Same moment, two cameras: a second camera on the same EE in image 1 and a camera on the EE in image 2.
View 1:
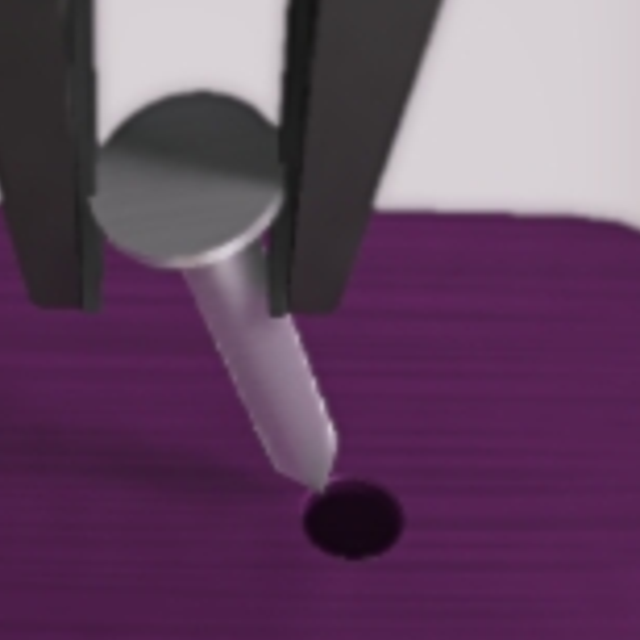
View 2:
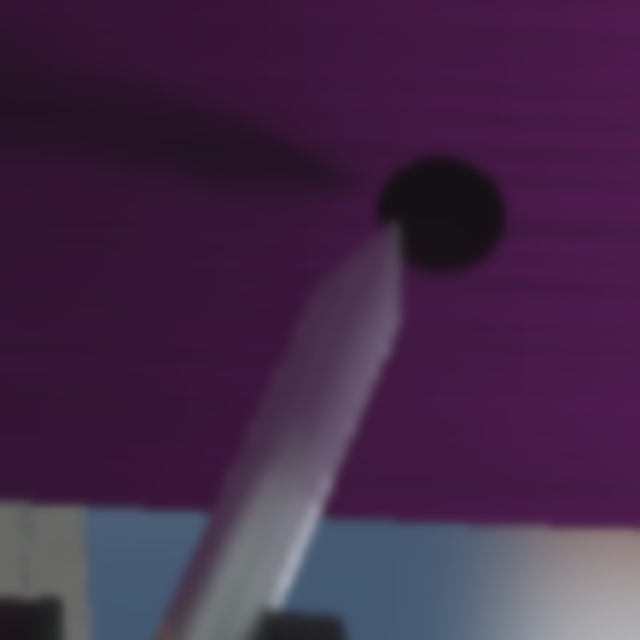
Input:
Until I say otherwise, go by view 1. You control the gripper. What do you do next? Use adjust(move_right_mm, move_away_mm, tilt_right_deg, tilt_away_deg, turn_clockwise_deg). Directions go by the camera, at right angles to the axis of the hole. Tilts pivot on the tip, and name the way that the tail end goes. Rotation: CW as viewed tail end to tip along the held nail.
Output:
adjust(2.7, -0.2, 12, 15, 0)
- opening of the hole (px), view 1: (351, 516)
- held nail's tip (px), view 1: (319, 487)
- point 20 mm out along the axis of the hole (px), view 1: (379, 335)
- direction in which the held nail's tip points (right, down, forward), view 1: [0.24, 0.49, 0.84]
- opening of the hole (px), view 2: (438, 216)
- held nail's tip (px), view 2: (393, 227)
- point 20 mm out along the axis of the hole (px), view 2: (437, 394)
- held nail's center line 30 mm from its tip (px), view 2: (220, 614)
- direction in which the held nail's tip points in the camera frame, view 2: [0.25, -0.61, 0.75]
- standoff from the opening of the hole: 2.8 mm
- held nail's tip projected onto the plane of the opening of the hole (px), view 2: (394, 205)
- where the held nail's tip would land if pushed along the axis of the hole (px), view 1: (316, 509)
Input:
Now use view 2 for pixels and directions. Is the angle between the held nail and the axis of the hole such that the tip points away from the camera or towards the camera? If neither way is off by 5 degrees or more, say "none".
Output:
towards
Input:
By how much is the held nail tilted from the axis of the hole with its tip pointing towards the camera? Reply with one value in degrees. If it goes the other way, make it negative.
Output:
13
